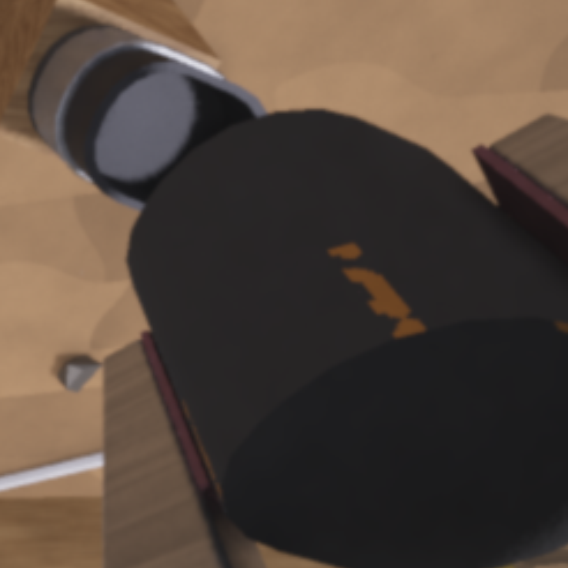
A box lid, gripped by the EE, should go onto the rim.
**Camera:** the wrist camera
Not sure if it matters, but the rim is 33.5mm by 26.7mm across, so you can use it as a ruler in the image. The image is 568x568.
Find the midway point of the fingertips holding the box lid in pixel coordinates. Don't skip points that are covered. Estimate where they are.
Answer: [317, 281]
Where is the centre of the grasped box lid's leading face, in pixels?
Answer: [287, 240]
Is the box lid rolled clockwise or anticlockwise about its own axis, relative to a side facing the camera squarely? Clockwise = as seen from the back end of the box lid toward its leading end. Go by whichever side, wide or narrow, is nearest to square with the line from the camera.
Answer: anticlockwise
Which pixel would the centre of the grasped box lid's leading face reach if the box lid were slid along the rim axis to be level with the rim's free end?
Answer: [159, 148]
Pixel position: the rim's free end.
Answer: [177, 146]
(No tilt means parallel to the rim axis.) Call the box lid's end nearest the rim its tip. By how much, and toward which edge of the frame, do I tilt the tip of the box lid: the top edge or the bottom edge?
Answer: 14° toward the bottom edge
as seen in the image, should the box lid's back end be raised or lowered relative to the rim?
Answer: it should be raised.
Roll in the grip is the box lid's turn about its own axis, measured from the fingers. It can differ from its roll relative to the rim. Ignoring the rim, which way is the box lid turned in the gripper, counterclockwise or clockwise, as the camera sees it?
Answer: It's turned counterclockwise in the gripper.
